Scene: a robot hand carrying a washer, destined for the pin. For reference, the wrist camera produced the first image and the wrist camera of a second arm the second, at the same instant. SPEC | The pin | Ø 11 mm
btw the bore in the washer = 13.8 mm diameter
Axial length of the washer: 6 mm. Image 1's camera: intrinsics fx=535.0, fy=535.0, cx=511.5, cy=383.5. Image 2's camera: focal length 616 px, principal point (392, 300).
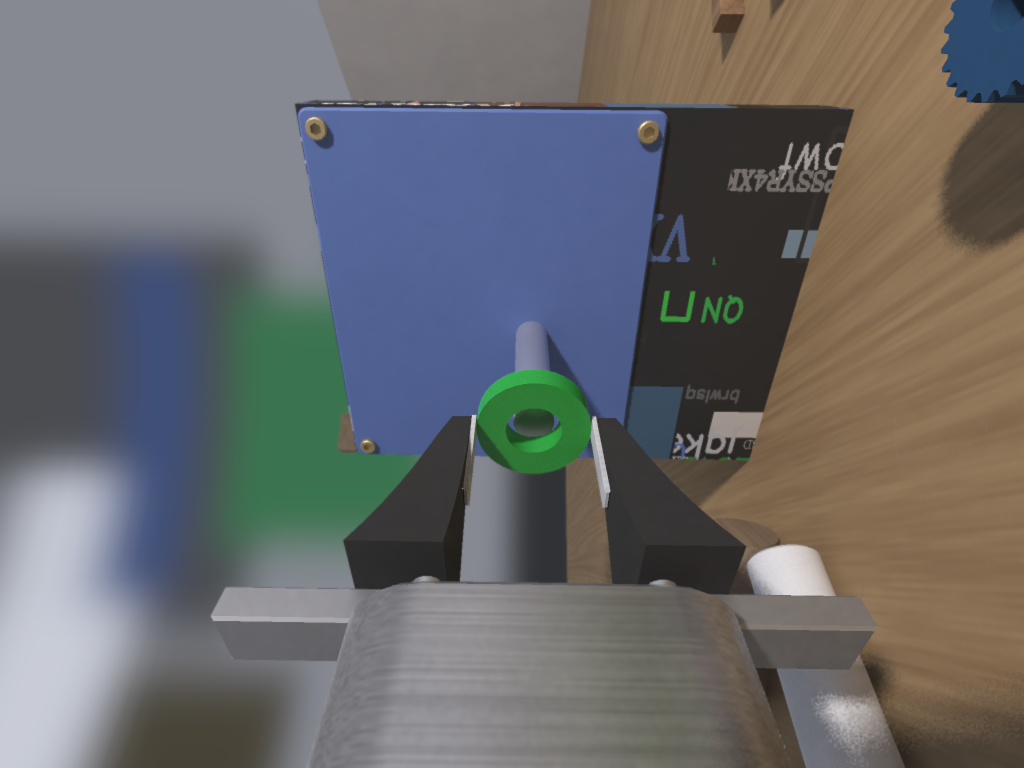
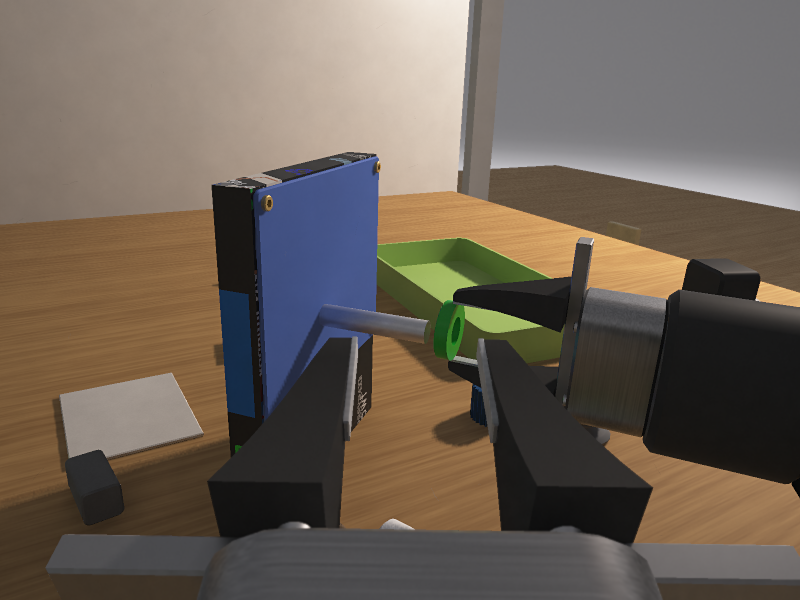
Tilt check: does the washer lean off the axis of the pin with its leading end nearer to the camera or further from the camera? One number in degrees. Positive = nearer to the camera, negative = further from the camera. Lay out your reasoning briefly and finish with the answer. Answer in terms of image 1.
If it were straight, the washer would be seen about 34° from end-on
It's seen about 37° from end-on
Its tail end leans 37 - 34 = 3° further from the camera, so its leading end points nearer to the camera
Final answer: 3
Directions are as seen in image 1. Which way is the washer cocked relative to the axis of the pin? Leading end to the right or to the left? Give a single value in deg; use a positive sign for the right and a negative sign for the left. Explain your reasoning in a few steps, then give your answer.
Leading end at (533, 415)
10 mm back along its center line: (534, 440)
If it were straight, that would be at (533, 439)
The difference has a component of 0.2 px to the right
At about 4.22 px/mm, that's 0.2 / 4.22 = 0.0 mm
Its tail end leans asin(0.0 / 10) = 0° that way
Final answer: 0
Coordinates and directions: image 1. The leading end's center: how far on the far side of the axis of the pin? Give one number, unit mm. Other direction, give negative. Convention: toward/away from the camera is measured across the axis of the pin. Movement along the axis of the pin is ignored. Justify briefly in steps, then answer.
Image 1: leading end at (533, 415), pin at (533, 422)
Image 2: leading end at (443, 328), pin at (427, 332)
Let g be the gap along the axis, d the offset away from image 1's camera, and s the offset to the right in image 1
s ≈ -0.1 mm
In image 1 it looks -1.7 mm out along the axis: 0.57 g + 0.82 d = -1.7
In image 2 it looks 7.1 mm out along the axis: 0.97 g - 0.23 d + 0.11 s = 7.1
Solving: g = 5.9 mm, d = -6.2 mm
Final answer: -6.2
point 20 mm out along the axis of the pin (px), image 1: (535, 470)
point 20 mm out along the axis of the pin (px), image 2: (469, 339)
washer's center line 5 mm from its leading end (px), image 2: (453, 330)
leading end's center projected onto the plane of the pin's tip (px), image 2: (431, 326)
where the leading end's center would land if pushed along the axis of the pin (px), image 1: (532, 402)
